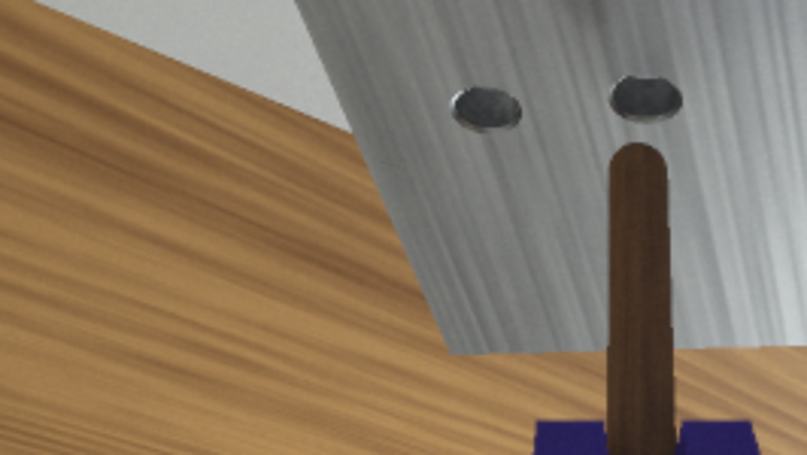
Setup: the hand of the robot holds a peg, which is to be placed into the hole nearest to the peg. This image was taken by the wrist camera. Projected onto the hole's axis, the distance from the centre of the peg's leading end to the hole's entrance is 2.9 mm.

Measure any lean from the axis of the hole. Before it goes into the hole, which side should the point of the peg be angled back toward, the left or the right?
It should be angled back toward the right.
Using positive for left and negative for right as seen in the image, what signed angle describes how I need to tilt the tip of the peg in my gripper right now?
-2°
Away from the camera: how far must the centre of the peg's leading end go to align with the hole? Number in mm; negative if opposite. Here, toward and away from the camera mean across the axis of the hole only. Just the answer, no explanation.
-4
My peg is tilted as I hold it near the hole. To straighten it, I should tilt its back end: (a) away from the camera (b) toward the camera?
b
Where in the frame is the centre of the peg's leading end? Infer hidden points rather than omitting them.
(637, 147)
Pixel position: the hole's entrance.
(645, 99)
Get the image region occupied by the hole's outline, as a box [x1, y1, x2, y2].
[612, 77, 678, 120]
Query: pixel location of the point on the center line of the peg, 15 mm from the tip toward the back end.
(639, 291)
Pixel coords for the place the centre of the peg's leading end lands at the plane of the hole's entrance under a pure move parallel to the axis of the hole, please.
(638, 123)
